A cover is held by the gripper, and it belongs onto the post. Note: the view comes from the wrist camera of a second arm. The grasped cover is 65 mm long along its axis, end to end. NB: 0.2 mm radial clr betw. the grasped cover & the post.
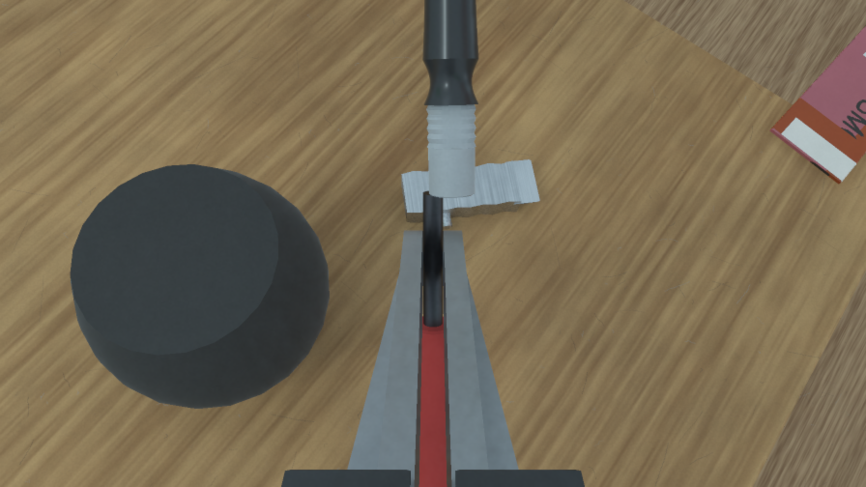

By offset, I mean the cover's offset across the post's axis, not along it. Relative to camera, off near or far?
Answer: Near
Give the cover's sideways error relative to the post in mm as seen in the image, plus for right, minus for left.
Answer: +4.7 mm
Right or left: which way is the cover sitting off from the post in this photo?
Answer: right
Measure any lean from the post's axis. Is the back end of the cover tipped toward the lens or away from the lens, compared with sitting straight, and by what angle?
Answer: Away from the lens, 3°
